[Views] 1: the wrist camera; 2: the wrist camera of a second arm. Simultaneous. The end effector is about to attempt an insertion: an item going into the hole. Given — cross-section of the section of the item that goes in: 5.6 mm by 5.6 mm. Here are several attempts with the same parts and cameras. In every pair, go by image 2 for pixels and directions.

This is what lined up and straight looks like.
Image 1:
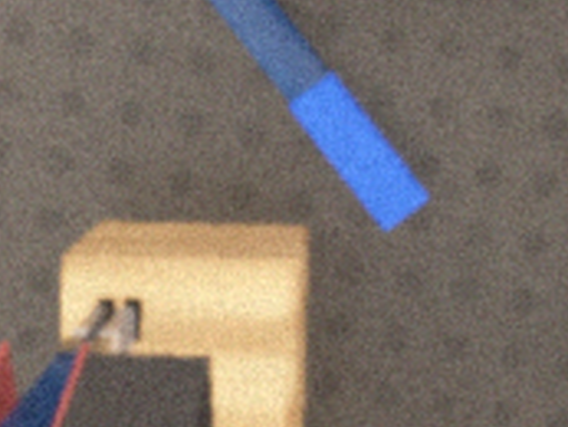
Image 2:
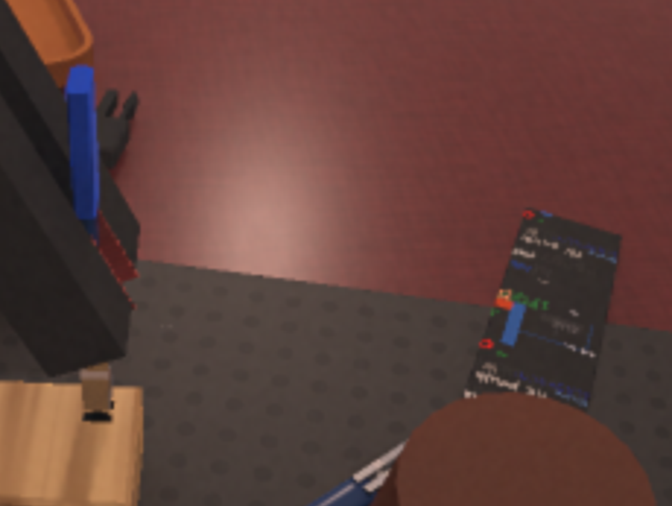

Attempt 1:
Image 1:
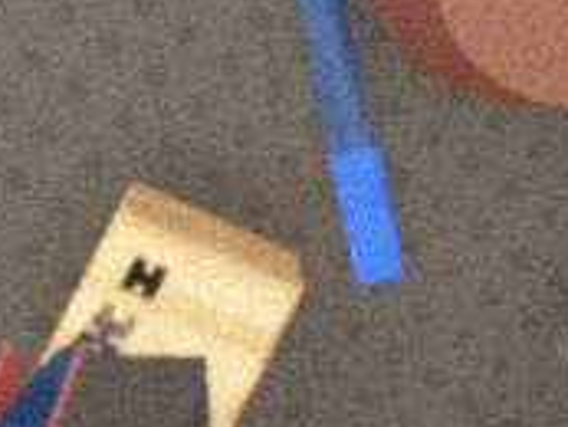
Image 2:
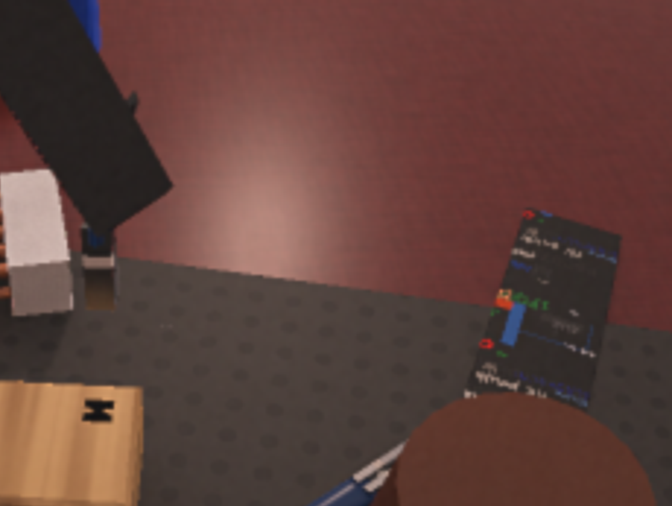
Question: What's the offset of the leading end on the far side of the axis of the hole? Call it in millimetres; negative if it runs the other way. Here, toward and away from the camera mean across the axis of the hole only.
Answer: 2.4
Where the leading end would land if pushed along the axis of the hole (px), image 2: (107,402)

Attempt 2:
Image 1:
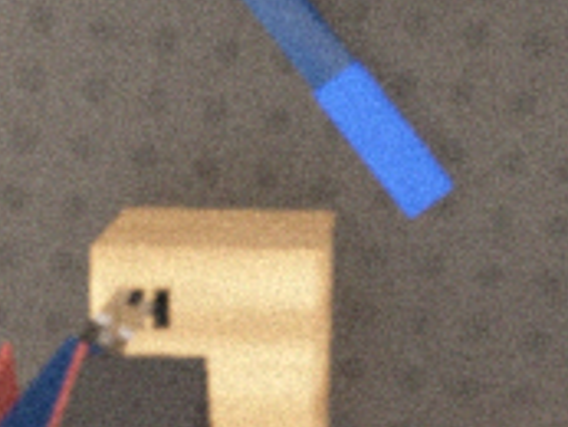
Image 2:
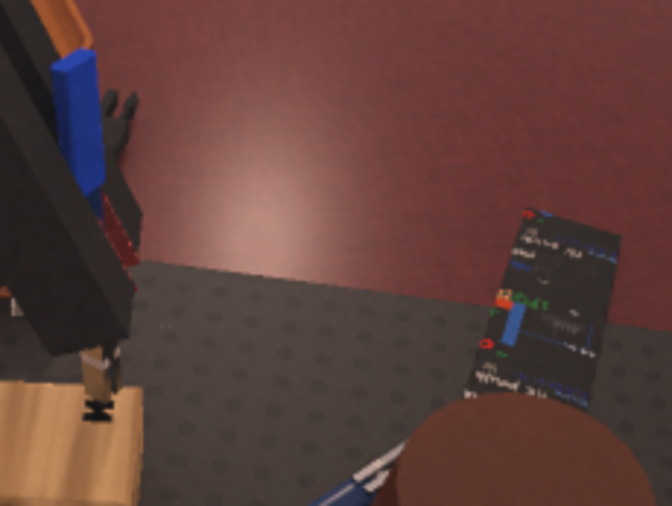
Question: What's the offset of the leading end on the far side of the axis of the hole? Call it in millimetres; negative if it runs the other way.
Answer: 2.0
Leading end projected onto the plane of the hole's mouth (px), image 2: (104,403)

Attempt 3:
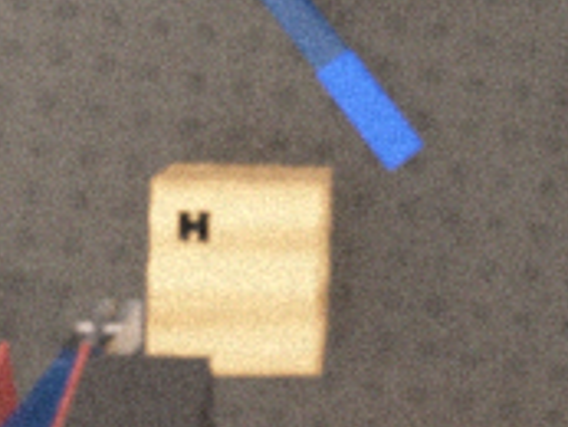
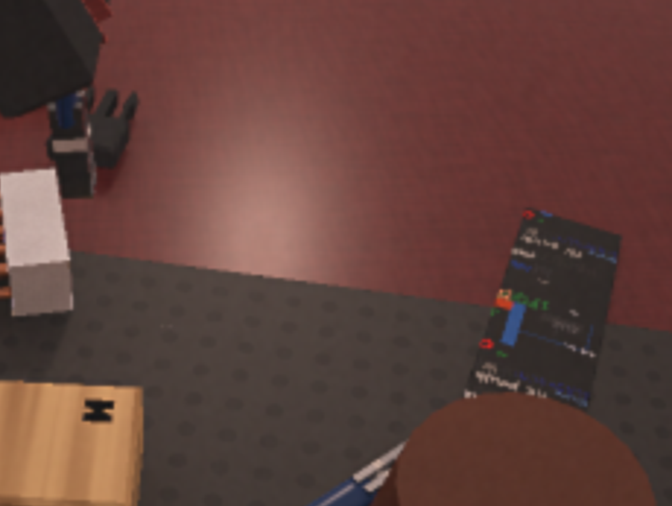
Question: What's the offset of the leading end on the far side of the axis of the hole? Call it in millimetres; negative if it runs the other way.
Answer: 0.2
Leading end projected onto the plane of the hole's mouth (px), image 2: (92,410)

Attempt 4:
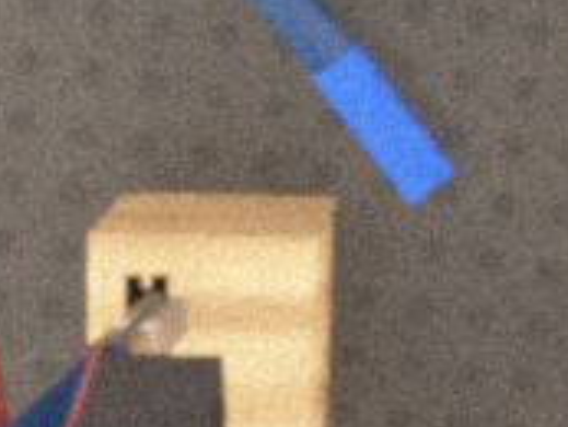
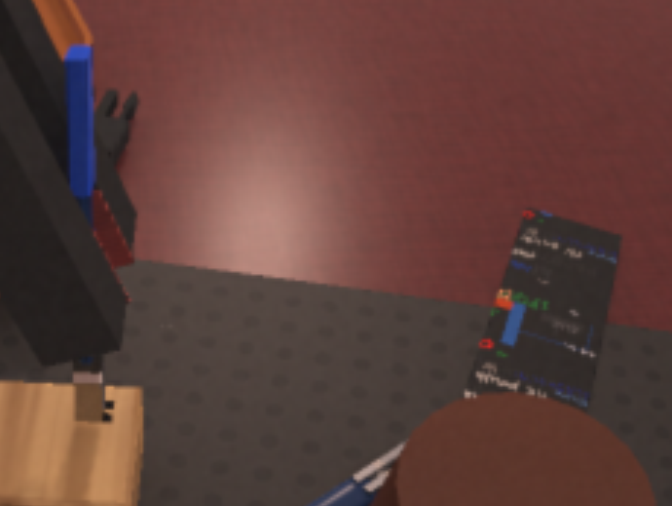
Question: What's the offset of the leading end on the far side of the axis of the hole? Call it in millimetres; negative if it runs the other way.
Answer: -3.5
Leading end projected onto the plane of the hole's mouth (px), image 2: (90,423)

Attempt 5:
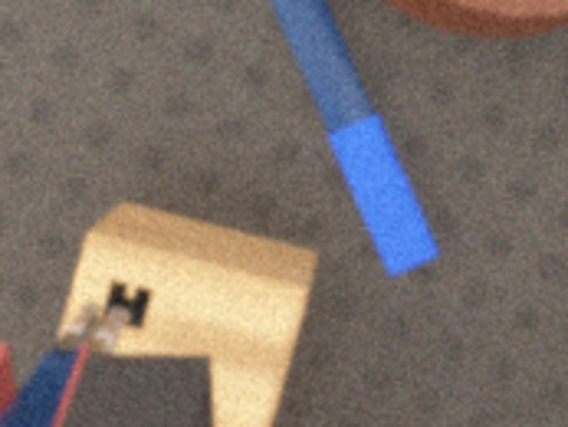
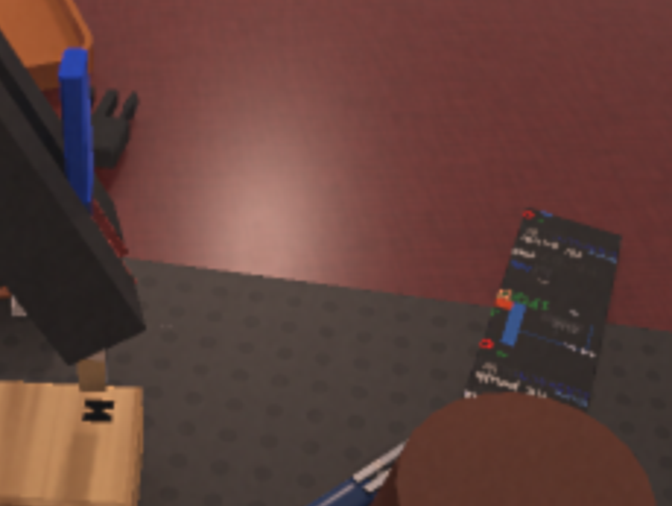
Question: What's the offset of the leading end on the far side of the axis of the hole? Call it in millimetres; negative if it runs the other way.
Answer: 1.6
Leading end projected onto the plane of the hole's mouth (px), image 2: (95,405)
